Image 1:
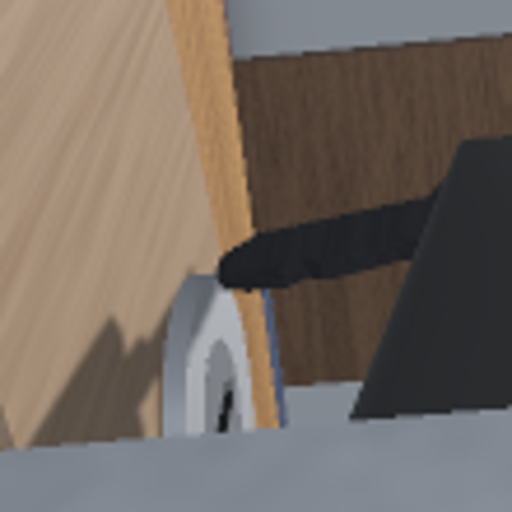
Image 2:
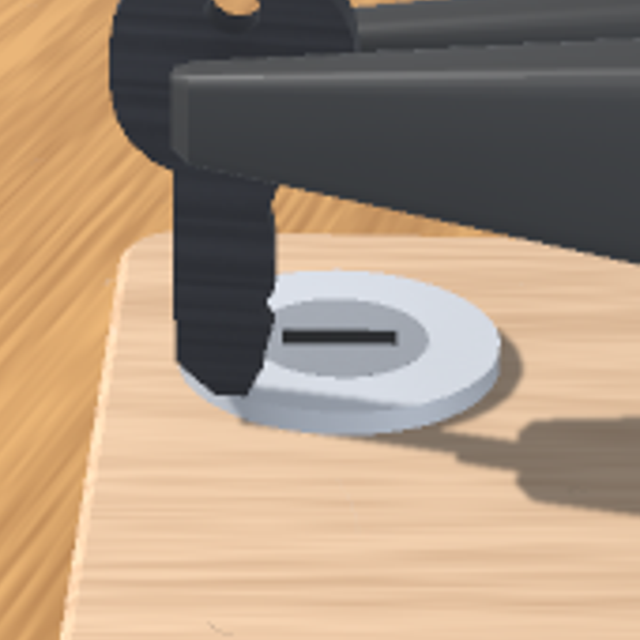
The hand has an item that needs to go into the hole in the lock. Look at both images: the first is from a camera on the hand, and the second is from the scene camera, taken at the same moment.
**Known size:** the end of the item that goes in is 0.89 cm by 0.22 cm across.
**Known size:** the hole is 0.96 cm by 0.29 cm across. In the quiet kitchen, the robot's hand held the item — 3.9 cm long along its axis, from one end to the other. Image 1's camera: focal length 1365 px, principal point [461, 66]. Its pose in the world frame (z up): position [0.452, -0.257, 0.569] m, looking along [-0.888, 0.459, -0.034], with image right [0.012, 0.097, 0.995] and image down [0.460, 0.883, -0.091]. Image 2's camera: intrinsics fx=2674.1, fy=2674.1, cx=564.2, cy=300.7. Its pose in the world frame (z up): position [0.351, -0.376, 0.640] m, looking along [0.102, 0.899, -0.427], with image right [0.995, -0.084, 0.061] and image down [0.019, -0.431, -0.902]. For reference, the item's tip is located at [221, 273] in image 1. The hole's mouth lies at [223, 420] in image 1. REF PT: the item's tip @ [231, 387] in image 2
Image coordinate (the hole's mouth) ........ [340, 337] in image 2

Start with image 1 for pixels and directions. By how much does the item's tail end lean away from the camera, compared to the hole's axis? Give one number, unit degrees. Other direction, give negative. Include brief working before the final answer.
If it were straight, the item would be seen about 77° from end-on
It's seen about 72° from end-on
Its tail end leans 77 - 72 = 5° nearer to the camera, so its leading end points further from the camera
Answer: -5

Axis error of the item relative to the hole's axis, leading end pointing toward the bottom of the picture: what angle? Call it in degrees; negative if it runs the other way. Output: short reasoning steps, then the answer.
Leading end at [221, 273]
10 mm back along its center line: [322, 252]
If it were straight, that would be at [326, 264]
The difference has a component of 12.4 px toward the top of the picture
At about 10.72 px/mm, that's 12.4 / 10.72 = 1.2 mm
Its tail end leans asin(1.2 / 10) = 7° that way, so its leading end points toward the bottom of the picture
Answer: 7

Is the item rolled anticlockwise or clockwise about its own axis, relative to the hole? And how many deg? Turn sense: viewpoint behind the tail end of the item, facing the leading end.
clockwise, 5°

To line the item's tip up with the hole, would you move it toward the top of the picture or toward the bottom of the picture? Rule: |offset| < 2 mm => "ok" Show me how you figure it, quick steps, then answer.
Leading end at [221, 273], hole at [223, 420]
Gap along the axis ≈ 0.3 mm
Pushed straight in, it lands at [217, 274]
Its miss has a component of 146.5 px toward the top of the picture
Scale that way ≈ 10.91 px/mm
Offset = 146.5 / 10.91 = 13.4 mm
Answer: down
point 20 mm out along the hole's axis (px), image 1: [439, 402]
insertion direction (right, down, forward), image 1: [-1.00, 0.09, 0.03]
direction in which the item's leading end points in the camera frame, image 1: [-0.97, 0.22, 0.11]
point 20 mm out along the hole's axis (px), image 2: [346, 116]
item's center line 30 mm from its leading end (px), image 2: [235, 61]
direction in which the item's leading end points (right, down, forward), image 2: [-0.08, 0.83, 0.56]
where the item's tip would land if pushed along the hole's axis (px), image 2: [231, 391]
